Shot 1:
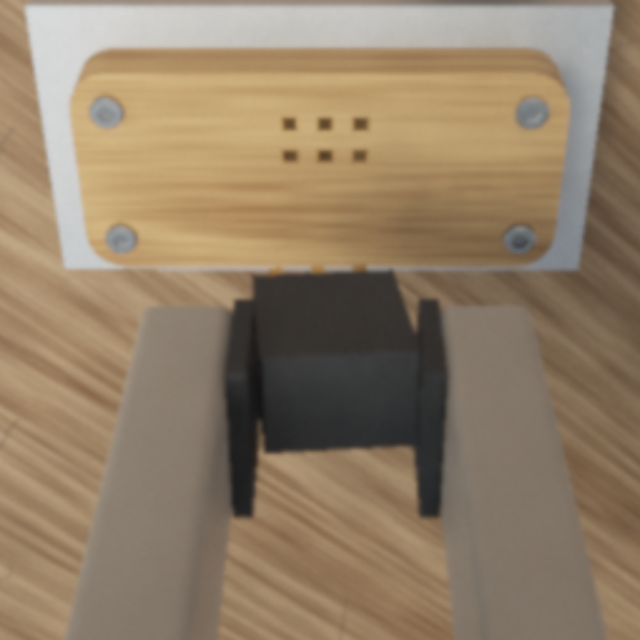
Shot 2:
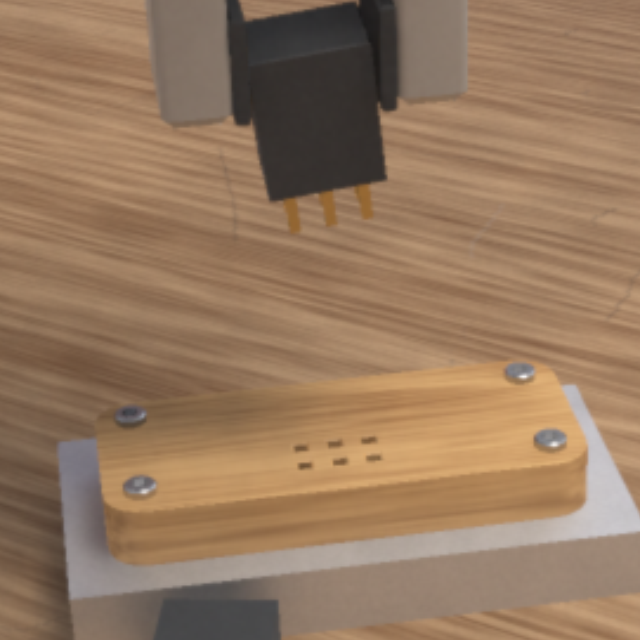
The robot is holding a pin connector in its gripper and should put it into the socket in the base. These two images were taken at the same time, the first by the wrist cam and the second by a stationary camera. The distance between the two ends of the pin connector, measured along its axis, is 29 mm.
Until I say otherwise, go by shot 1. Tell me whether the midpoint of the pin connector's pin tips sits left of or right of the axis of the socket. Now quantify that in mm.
left, 0.6 mm
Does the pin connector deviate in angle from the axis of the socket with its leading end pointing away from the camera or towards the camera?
away
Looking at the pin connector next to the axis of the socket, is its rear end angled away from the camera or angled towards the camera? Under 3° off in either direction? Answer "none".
towards
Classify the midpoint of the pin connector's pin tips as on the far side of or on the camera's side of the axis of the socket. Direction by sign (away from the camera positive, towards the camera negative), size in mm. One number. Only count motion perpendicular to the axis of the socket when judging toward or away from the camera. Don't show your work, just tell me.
0.7
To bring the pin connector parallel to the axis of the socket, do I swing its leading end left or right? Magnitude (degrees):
right, 5°
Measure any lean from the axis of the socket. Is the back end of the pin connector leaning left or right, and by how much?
Right, 5°
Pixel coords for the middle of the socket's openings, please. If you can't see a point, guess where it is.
(325, 141)
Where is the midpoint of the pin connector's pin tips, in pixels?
(317, 291)
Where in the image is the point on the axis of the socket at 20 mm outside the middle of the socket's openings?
(324, 210)
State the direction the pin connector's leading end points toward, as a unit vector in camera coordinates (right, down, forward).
[-0.10, -0.47, 0.88]
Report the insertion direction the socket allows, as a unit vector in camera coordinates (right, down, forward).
[0.00, -0.61, 0.79]
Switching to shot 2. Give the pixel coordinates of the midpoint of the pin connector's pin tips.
(328, 212)
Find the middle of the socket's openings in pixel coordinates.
(336, 451)
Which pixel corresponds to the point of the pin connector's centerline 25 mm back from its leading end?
(306, 59)
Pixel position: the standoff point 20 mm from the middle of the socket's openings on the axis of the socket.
(330, 332)
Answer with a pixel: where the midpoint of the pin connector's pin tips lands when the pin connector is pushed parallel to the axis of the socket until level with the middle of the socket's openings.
(340, 448)
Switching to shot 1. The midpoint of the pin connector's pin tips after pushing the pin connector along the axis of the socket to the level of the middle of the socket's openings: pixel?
(321, 145)
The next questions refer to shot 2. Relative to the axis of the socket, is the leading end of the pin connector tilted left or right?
right
